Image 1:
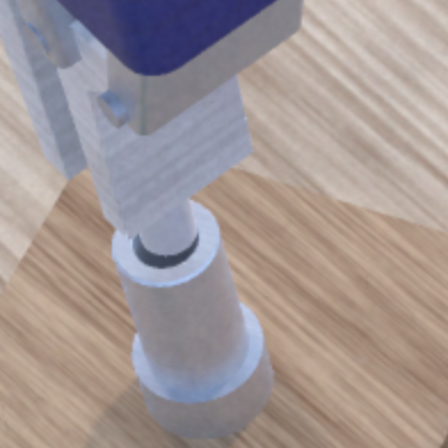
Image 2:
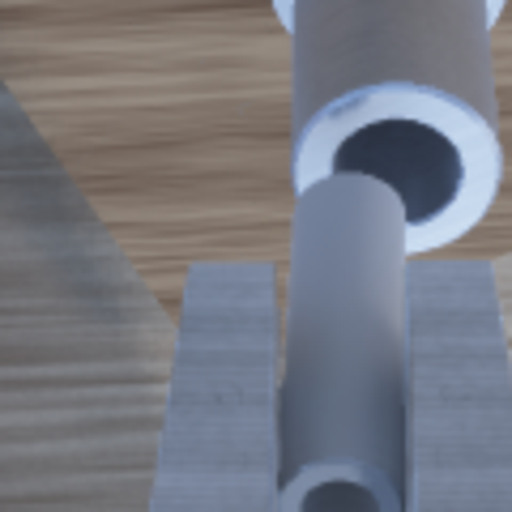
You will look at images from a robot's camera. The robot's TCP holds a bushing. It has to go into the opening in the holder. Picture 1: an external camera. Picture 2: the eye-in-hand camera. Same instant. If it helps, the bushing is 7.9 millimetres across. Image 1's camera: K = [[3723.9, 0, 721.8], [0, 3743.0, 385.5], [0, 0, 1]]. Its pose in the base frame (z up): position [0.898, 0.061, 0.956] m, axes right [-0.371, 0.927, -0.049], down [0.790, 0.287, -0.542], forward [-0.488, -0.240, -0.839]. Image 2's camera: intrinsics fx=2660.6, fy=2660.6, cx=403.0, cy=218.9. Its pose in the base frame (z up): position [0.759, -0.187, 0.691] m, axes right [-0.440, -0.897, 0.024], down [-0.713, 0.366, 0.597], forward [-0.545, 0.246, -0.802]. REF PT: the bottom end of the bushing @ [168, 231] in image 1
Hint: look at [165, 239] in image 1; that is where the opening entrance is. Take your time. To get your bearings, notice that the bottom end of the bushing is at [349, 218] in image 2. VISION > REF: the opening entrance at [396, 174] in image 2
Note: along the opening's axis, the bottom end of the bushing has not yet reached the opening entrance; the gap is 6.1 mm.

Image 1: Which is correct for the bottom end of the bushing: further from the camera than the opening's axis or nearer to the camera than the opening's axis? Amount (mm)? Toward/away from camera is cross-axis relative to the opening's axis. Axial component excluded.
3.4 mm nearer

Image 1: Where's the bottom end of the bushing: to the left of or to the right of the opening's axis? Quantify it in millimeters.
0.8 mm right

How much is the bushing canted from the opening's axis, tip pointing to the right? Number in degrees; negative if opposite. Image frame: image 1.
-1
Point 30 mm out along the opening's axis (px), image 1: [125, 109]
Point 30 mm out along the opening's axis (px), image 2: [407, 453]
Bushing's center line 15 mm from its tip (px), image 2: [344, 356]
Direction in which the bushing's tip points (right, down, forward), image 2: [0.00, -0.60, 0.80]
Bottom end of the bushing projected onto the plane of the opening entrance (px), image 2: [348, 167]
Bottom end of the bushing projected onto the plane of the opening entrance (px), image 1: [176, 257]
